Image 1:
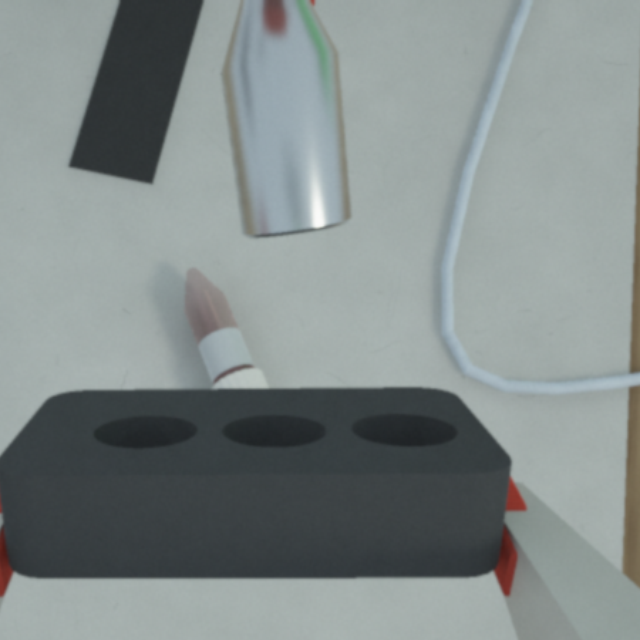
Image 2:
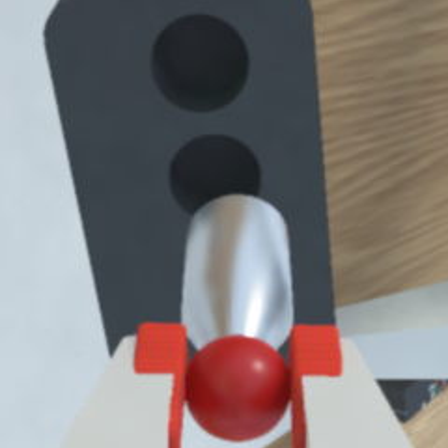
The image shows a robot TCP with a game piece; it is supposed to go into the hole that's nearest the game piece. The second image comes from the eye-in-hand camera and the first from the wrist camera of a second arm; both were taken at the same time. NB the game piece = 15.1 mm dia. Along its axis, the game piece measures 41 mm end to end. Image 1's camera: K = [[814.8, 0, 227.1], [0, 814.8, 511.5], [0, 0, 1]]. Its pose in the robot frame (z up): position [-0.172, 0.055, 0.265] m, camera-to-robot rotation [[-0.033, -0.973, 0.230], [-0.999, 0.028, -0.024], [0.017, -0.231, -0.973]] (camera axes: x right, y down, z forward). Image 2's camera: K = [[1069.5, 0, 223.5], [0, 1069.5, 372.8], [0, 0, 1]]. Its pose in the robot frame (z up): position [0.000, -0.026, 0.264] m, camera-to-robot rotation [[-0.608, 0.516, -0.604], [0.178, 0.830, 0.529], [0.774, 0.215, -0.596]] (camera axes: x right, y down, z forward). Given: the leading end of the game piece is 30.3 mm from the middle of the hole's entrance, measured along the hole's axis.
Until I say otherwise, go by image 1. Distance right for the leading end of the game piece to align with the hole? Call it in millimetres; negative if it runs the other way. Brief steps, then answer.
Leading end at (296, 229), hole at (274, 430)
Gap along the axis ≈ 30.3 mm
Pushed straight in, it lands at (293, 439)
Its miss has a component of 18.9 px right
Scale that way ≈ 6.49 px/mm
Offset = 18.9 / 6.49 = 2.9 mm
Final answer: -2.9
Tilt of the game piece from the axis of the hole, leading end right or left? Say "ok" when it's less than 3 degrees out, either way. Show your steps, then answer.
Leading end at (296, 229)
20 mm back along its center line: (279, 64)
If it were straight, that would be at (299, 62)
The difference has a component of 20.3 px left
At about 7.89 px/mm, that's 20.3 / 7.89 = 2.6 mm
Its tail end leans asin(2.6 / 20) = 7° that way, so its leading end points right
Final answer: Right
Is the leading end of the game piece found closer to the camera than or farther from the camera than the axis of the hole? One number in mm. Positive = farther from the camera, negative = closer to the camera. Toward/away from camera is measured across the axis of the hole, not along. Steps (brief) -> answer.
Image 1: leading end at (296, 229), hole at (274, 430)
Image 2: leading end at (237, 237), hole at (215, 178)
Let g be the gap along the axis, d the offset away from image 1's camera, and s the offset to the right in image 1
s ≈ 2.9 mm
In image 1 it looks 27.4 mm out along the axis: 0.95 g + 0.31 d = 27.4
In image 2 it looks 3.9 mm across the axis (right is positive): -0.99 d - 0.14 s = 3.9
Solving: g = 30.3 mm, d = -4.3 mm
Final answer: -4.3
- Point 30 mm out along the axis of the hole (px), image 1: (275, 228)
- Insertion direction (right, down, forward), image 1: [0.02, 0.91, 0.40]
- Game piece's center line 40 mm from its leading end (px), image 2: (237, 417)
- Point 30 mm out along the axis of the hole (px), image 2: (210, 255)
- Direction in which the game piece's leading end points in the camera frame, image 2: [0.01, -0.64, 0.76]
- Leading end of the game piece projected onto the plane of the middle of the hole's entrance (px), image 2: (238, 161)
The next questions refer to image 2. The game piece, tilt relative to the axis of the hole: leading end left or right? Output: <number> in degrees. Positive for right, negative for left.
-1
